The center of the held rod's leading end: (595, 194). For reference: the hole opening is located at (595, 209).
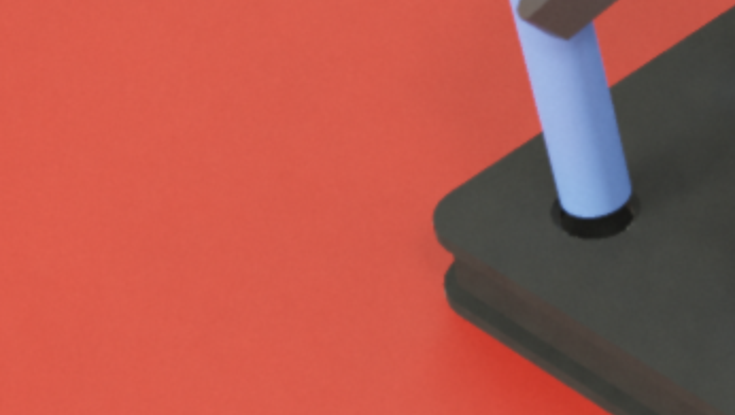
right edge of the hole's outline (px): (633, 205)
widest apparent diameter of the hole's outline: 75 px
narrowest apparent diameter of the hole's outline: 48 px
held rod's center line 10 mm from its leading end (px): (578, 120)
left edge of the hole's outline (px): (558, 213)
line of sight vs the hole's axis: 50 degrees
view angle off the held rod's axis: 52 degrees
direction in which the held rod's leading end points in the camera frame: [0.11, 0.76, 0.64]
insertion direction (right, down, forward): [0.00, 0.76, 0.65]
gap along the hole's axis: 2.2 mm
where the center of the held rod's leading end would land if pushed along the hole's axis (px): (597, 209)
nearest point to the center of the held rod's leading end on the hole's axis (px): (594, 194)
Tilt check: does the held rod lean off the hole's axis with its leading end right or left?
right
